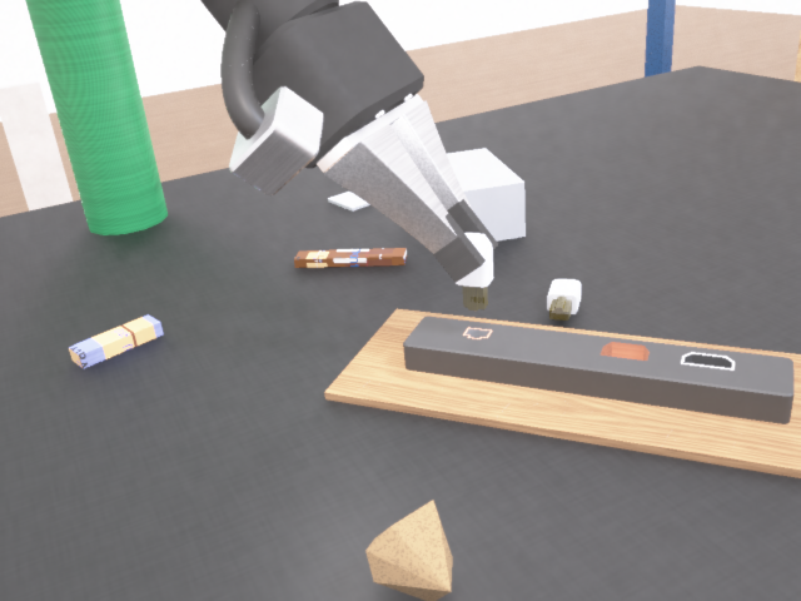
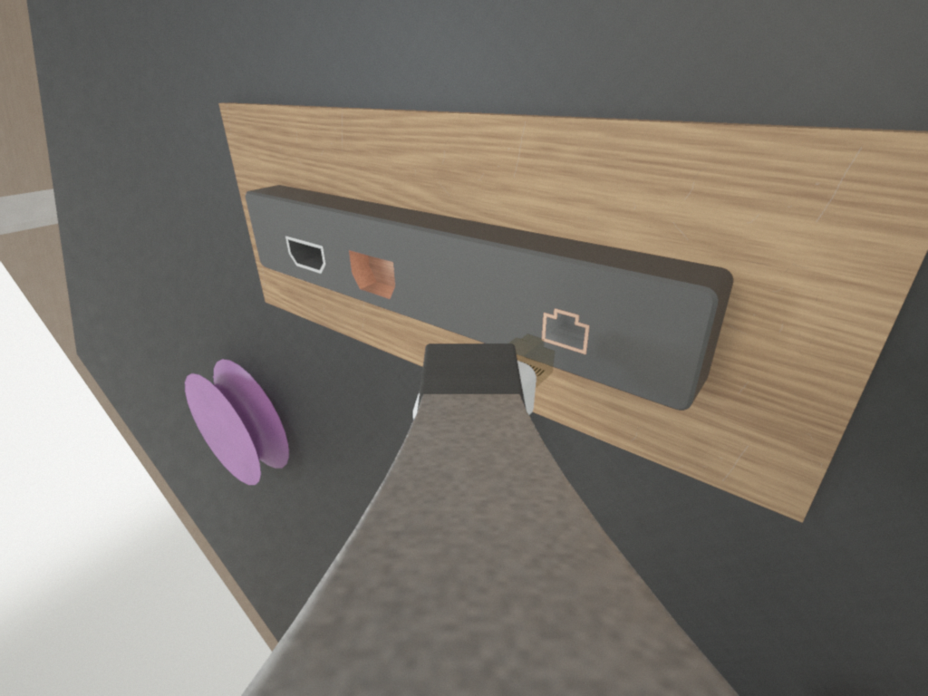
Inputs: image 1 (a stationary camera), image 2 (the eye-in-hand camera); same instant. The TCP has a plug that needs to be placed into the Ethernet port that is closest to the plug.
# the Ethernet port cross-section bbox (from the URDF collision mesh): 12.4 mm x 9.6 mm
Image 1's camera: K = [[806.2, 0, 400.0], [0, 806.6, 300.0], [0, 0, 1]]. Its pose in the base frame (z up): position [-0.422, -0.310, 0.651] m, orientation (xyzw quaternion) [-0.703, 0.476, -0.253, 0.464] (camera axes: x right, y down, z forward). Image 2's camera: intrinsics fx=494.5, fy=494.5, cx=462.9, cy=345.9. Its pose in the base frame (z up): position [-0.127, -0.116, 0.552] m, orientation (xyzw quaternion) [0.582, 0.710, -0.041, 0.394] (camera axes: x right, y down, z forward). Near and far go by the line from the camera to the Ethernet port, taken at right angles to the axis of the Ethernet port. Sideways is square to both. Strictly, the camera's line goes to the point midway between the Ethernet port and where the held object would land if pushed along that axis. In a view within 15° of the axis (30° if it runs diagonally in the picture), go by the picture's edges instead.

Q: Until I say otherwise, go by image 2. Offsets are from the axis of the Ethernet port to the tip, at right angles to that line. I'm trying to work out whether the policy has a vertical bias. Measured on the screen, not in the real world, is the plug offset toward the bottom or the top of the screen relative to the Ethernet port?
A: Top
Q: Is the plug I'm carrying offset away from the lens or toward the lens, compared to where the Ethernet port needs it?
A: It's offset toward the lens.
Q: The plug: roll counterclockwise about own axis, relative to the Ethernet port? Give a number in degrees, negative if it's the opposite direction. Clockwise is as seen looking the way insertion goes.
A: -1
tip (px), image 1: [475, 306]
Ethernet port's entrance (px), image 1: [477, 332]
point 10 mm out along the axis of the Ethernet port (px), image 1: [476, 316]
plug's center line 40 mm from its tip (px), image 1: [472, 237]
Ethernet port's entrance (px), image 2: [564, 333]
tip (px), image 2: [534, 354]
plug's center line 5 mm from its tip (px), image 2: [524, 362]
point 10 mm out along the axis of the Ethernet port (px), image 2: [547, 347]
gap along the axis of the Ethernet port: 17 mm
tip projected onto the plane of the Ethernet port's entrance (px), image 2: [564, 330]
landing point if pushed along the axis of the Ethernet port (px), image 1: [477, 333]
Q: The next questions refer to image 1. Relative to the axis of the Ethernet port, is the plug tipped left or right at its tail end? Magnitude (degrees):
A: 0 degrees
